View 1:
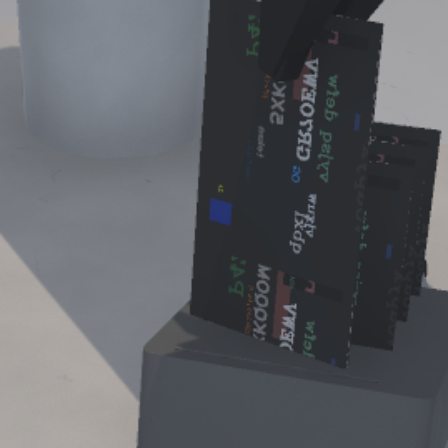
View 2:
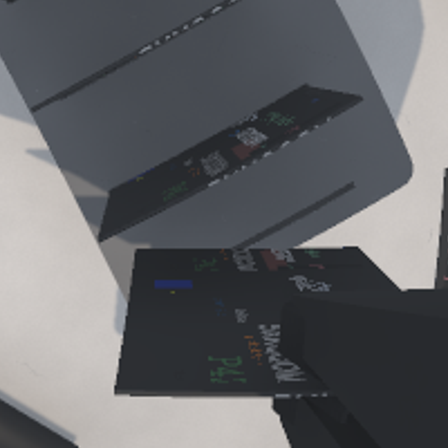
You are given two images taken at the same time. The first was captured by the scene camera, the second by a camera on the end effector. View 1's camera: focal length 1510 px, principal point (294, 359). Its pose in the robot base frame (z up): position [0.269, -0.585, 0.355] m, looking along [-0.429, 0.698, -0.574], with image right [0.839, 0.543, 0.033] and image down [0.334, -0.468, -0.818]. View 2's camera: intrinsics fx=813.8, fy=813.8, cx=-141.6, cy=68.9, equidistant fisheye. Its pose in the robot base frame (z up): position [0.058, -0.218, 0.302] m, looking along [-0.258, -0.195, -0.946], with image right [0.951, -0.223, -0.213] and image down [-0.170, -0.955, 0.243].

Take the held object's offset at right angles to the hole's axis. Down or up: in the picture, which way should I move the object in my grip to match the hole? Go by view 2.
up

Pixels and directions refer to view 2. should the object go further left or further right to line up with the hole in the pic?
further right

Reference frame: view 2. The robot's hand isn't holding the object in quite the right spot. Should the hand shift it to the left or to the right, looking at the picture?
It should shift it to the right.

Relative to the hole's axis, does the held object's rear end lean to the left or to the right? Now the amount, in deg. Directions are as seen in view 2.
1° left

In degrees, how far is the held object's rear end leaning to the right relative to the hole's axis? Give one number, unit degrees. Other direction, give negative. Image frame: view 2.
-1

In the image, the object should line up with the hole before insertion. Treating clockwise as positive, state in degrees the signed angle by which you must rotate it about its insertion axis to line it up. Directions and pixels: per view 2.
-27°

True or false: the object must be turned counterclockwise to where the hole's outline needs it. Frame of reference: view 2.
True

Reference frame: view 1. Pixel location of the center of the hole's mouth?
(275, 364)

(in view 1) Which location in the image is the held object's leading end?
(265, 340)

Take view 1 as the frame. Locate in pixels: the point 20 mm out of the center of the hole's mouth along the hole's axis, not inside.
(281, 292)

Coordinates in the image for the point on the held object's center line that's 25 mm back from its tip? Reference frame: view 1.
(273, 249)

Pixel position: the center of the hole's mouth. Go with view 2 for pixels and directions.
(256, 238)

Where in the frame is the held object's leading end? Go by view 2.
(248, 250)

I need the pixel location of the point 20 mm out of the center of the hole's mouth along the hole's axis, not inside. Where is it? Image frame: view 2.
(267, 258)

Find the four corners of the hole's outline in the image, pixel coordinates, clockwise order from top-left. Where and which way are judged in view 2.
(157, 285), (349, 183), (352, 189), (160, 290)

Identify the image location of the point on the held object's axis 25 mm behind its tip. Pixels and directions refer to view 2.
(260, 278)

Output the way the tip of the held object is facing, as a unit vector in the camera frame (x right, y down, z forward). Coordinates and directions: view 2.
[0.36, -0.01, 0.93]

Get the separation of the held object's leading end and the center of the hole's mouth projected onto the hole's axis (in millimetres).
6.2

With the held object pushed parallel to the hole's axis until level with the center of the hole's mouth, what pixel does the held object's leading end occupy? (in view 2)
(245, 244)

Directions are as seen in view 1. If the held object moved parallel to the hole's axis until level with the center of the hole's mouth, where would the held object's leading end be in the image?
(263, 363)

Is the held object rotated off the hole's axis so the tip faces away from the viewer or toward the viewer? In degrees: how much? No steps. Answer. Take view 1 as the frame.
1° toward
